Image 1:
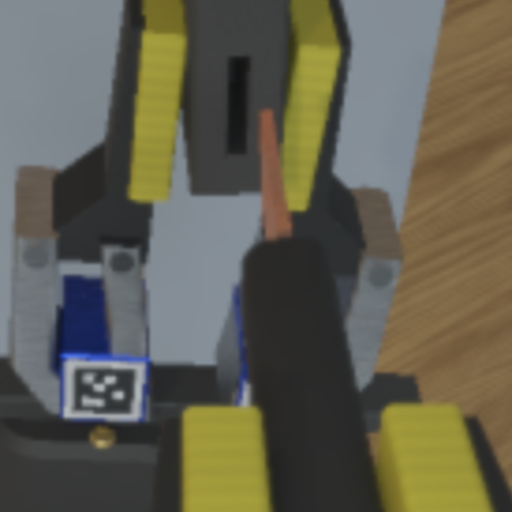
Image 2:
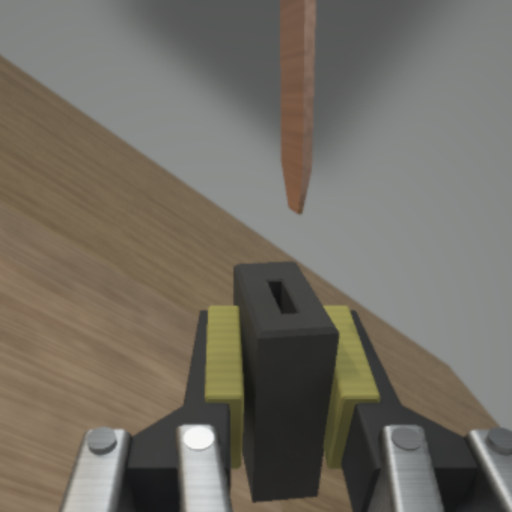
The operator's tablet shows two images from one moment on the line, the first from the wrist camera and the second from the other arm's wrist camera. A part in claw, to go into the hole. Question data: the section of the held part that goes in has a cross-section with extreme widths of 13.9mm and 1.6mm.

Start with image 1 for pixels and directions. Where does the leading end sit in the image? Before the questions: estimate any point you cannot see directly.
[263, 138]
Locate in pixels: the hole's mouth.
[238, 108]
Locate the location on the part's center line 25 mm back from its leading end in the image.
[274, 213]
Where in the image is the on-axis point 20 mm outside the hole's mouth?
[250, 172]
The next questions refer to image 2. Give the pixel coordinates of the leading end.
[295, 210]
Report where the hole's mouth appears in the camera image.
[282, 295]
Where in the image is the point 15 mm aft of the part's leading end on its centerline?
[295, 122]
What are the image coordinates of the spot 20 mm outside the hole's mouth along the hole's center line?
[288, 192]
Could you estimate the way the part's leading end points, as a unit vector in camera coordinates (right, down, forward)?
[0.06, 0.87, 0.48]
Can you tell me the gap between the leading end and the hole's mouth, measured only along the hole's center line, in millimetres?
15.8 mm
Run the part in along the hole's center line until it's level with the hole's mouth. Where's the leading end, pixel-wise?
[289, 288]
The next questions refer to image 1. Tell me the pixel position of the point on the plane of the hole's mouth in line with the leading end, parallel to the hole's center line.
[253, 89]
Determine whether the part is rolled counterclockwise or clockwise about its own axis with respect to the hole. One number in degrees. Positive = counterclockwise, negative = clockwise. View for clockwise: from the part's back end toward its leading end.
3
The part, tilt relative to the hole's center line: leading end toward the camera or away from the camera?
away
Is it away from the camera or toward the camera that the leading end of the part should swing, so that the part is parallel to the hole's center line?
toward
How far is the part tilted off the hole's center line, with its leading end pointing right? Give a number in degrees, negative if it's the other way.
1
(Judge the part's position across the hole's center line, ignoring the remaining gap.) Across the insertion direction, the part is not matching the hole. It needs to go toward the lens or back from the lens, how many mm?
Back from the lens, 2.4 mm.
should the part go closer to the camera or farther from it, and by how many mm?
farther from the camera, 2.4 mm
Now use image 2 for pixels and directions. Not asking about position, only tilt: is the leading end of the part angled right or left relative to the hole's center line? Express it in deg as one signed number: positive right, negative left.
4
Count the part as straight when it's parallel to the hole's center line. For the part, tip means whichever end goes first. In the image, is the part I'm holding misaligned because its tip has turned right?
Yes
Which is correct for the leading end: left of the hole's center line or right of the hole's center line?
right
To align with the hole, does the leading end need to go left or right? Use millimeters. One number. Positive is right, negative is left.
-1.5
